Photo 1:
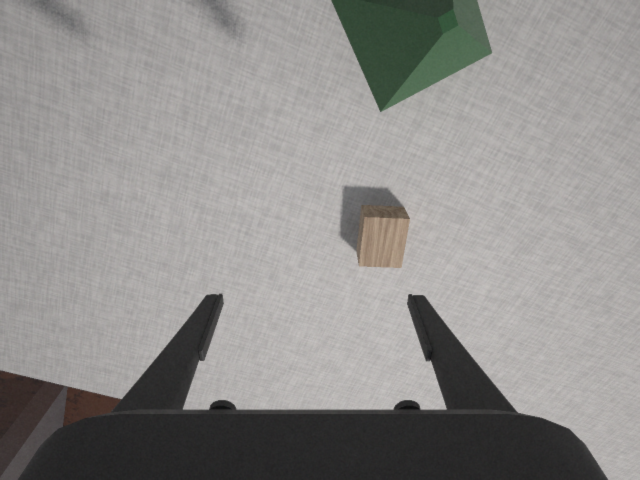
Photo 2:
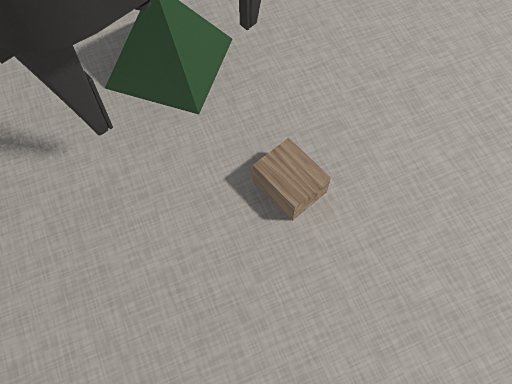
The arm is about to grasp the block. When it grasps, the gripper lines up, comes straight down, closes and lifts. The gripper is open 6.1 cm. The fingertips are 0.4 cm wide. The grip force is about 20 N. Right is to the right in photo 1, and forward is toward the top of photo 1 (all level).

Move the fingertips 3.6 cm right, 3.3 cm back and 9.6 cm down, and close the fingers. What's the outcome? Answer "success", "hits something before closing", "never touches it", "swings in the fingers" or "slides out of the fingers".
success

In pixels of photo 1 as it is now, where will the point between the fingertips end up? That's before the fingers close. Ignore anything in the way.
[378, 245]
